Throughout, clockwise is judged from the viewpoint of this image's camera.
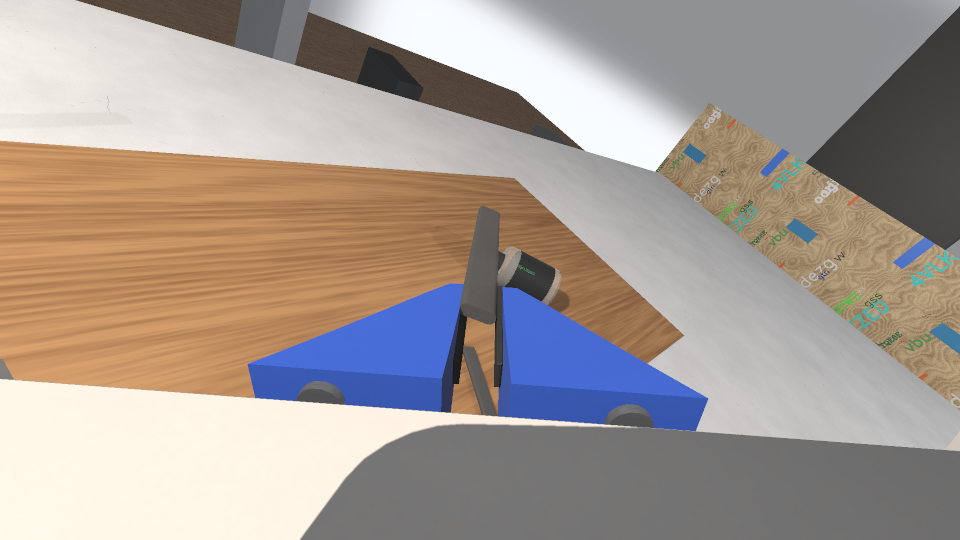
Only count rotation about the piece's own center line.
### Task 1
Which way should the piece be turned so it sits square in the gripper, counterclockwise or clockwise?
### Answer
Counterclockwise

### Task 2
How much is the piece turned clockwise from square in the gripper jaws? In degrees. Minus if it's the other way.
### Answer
18.3
